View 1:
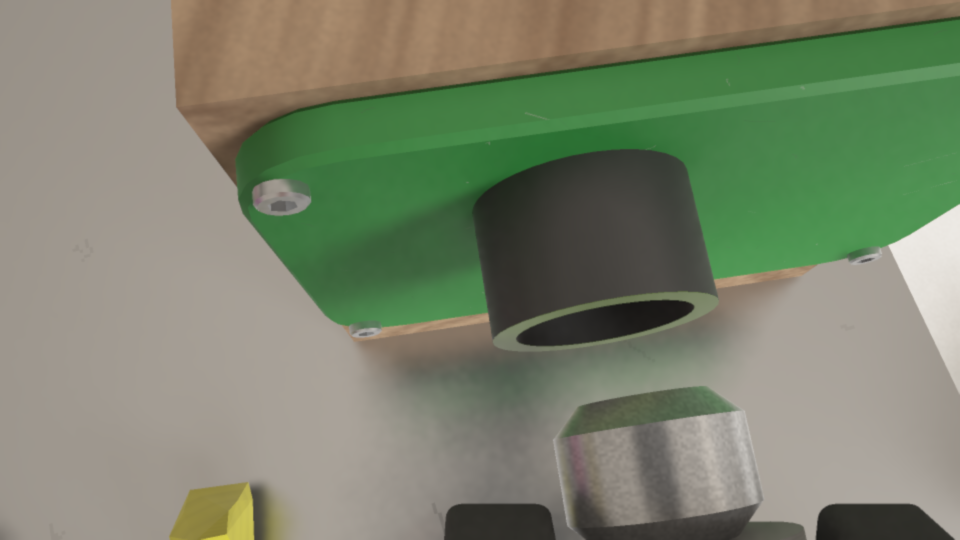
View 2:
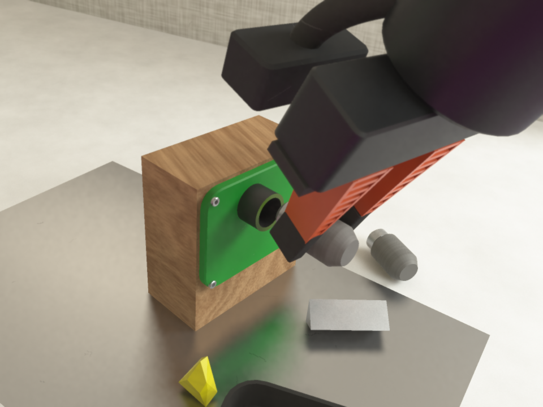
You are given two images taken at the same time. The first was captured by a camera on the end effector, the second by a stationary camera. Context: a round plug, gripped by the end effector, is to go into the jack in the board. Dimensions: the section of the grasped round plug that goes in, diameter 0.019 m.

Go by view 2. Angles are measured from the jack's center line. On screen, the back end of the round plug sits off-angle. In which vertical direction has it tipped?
Down

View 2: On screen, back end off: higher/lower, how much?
Lower, 1.8°

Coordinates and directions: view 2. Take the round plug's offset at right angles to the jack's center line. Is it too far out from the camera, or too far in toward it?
Too far in toward the camera, 1.4 mm.

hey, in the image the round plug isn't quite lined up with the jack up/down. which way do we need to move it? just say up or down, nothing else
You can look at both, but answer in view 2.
down

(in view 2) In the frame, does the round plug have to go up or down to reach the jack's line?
It has to go down in the frame.

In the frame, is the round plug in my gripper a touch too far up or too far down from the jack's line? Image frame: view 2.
up
